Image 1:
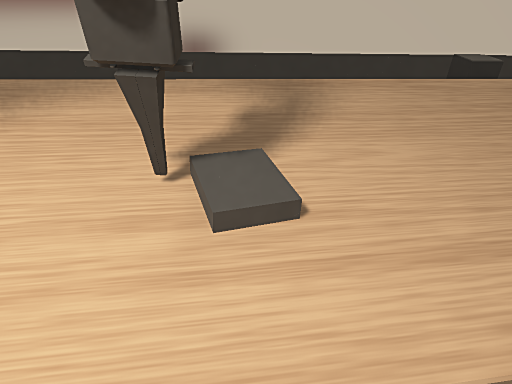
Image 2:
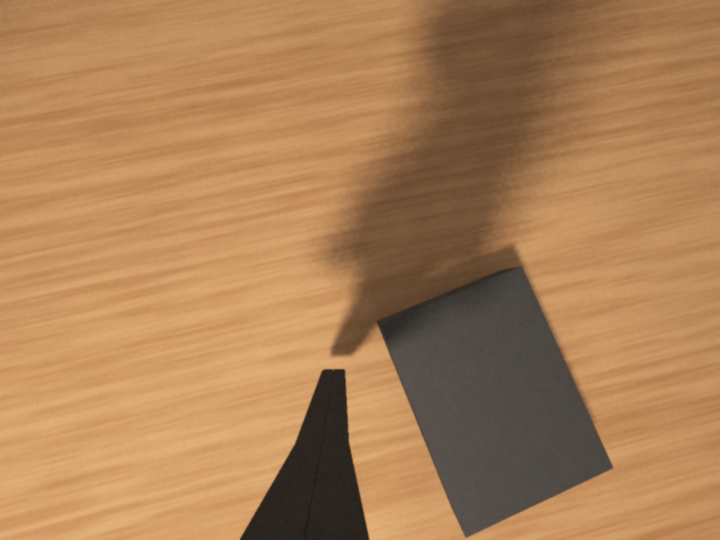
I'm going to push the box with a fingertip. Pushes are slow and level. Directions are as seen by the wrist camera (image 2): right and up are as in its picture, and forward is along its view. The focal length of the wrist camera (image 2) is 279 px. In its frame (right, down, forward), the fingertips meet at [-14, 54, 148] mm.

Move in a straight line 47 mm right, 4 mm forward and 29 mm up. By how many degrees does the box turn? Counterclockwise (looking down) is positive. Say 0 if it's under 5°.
-19
